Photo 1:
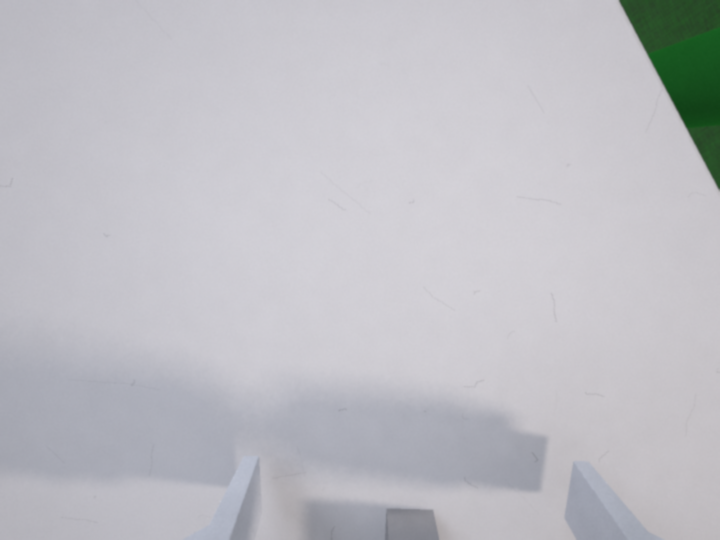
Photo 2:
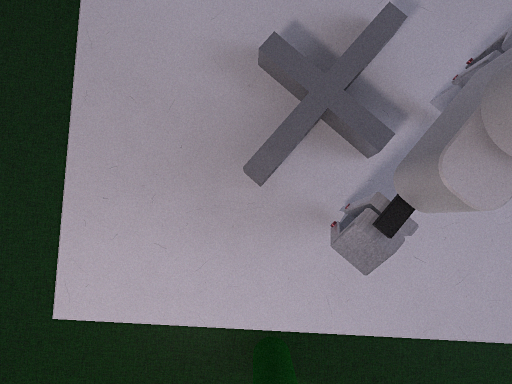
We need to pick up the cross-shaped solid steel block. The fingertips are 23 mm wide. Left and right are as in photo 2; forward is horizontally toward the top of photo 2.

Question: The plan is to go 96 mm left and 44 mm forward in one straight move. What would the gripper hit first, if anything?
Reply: The cross-shaped solid steel block
